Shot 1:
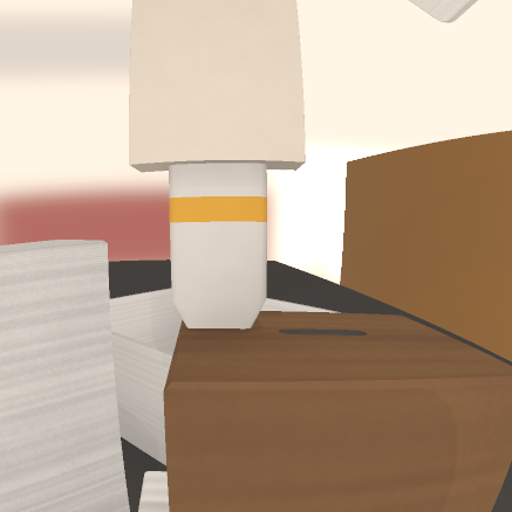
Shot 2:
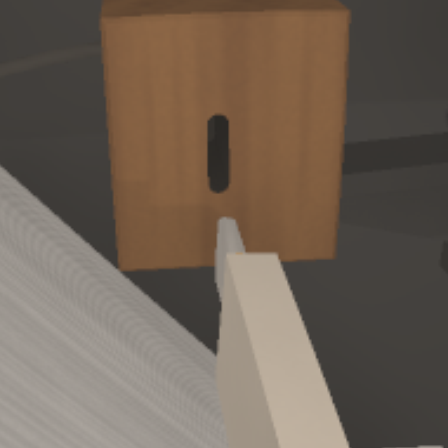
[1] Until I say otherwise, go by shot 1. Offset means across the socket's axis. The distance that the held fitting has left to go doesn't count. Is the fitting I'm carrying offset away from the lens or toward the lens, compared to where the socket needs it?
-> It's offset toward the lens.
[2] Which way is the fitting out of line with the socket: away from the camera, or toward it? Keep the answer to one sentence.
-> It is out of line toward the camera.
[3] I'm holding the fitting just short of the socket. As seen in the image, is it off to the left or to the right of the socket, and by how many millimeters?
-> To the left, 10 mm
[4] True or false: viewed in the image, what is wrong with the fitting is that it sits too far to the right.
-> False
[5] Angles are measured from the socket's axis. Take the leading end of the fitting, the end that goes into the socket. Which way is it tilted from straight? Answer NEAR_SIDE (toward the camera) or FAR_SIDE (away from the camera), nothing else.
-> FAR_SIDE
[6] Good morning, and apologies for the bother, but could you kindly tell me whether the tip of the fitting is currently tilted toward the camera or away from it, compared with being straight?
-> Away
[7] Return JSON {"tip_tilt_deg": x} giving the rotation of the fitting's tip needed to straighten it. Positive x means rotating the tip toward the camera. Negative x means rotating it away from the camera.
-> {"tip_tilt_deg": 2.2}
